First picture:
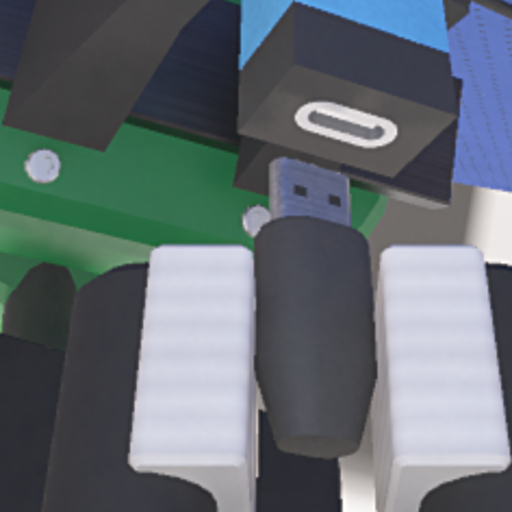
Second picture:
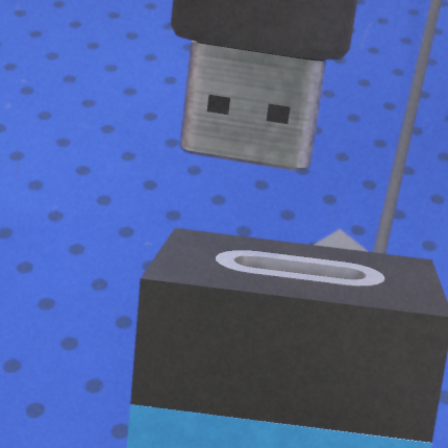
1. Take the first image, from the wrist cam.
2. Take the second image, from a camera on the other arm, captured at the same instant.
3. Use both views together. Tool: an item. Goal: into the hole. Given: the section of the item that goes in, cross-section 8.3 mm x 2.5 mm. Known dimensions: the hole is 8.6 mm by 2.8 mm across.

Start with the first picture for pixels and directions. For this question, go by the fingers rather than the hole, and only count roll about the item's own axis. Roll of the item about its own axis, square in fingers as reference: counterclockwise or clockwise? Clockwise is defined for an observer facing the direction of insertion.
clockwise
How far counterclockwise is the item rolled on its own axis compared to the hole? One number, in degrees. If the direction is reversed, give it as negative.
-3
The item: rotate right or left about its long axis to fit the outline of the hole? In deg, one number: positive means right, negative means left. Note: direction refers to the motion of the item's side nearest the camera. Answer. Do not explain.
-3
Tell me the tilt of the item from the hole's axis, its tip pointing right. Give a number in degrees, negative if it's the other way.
-1
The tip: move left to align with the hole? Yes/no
no
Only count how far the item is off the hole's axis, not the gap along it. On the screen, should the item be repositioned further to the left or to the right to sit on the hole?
It should be repositioned further to the right.
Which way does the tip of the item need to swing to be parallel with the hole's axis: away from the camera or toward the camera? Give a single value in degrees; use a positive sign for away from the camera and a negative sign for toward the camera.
+2
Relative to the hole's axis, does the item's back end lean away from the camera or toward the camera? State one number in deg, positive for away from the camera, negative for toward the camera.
+2
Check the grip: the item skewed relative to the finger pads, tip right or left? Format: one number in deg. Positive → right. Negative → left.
-1
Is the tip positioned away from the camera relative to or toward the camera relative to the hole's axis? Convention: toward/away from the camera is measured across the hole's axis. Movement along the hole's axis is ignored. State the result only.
toward
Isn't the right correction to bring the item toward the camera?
No
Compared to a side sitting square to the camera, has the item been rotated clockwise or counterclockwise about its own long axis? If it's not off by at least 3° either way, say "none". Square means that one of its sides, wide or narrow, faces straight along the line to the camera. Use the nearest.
clockwise
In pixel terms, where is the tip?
(309, 170)
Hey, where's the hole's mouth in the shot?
(346, 124)
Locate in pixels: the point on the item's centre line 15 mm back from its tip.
(314, 323)
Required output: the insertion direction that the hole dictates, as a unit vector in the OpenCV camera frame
[-0.01, -0.73, 0.68]
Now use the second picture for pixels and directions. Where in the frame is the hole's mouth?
(300, 268)
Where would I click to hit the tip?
(244, 159)
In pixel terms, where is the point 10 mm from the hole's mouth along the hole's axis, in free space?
(319, 113)
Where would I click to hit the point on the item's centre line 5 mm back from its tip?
(254, 79)
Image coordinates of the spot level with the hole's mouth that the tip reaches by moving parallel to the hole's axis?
(233, 260)
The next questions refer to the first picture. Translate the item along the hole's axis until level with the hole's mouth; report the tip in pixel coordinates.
(308, 113)
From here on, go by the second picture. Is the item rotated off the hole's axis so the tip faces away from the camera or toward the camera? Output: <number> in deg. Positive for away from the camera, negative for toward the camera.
+1
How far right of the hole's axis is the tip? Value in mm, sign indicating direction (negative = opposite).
-4
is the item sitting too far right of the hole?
no
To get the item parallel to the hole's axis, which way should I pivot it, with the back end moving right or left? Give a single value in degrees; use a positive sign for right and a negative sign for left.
-1
